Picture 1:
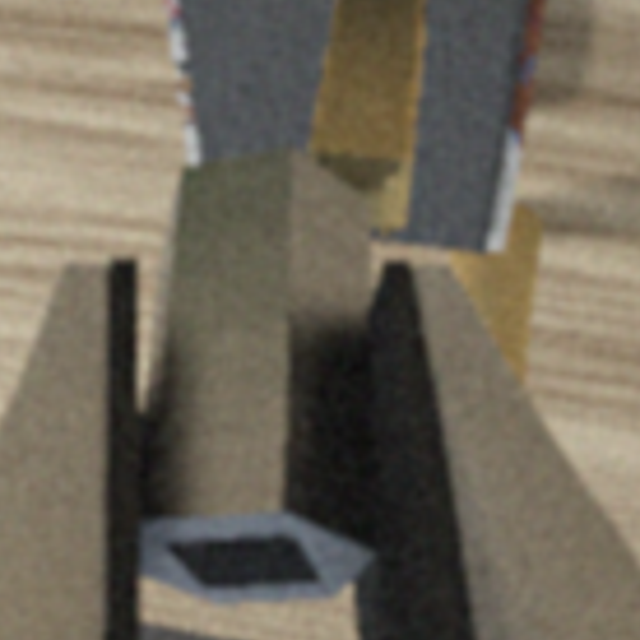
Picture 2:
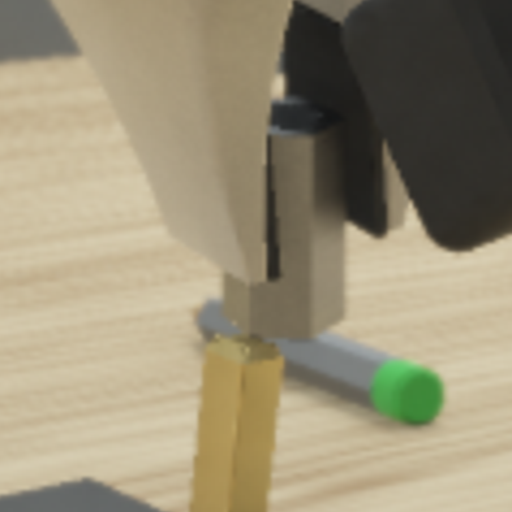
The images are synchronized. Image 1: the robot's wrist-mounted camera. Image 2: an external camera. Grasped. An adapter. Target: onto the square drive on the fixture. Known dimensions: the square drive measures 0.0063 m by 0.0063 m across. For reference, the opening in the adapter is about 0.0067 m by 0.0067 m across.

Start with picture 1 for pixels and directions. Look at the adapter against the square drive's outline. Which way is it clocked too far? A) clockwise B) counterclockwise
B
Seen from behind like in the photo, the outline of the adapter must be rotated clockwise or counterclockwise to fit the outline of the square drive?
clockwise
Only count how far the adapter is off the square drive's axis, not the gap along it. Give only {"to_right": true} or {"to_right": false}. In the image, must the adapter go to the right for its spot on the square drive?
{"to_right": true}
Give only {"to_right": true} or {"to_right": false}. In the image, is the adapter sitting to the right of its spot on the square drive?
{"to_right": false}
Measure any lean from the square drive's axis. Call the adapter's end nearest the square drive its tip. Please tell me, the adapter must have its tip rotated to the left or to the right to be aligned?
To the right.
